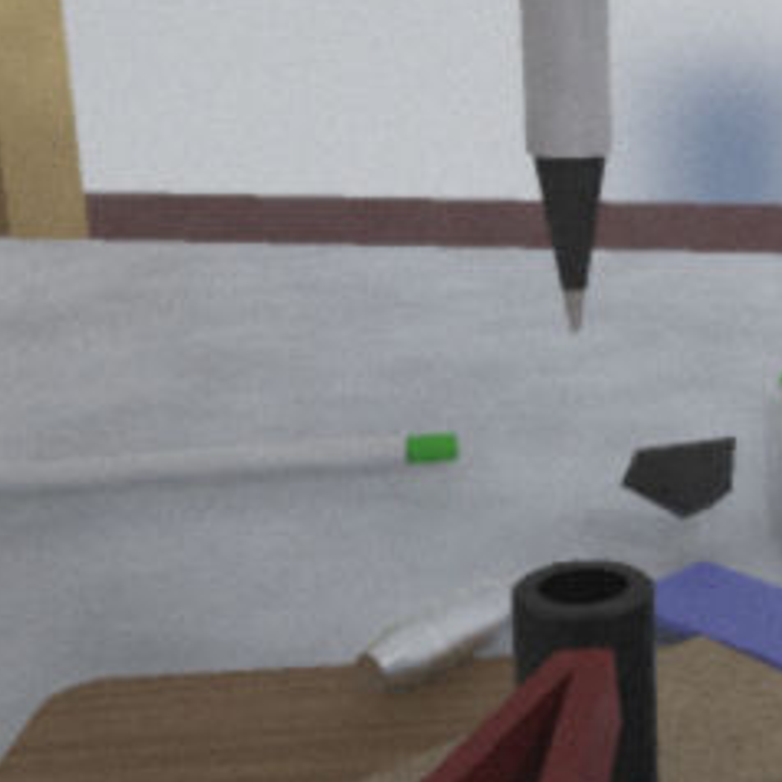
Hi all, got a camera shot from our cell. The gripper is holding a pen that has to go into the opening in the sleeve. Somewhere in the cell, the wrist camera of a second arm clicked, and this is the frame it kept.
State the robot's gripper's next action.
It's lined up and straight, so slide it straight in.
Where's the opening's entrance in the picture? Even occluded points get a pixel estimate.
(583, 586)
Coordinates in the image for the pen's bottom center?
(575, 332)
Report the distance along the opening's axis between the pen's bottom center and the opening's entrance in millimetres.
27 mm
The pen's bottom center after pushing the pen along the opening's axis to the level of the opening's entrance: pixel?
(583, 585)
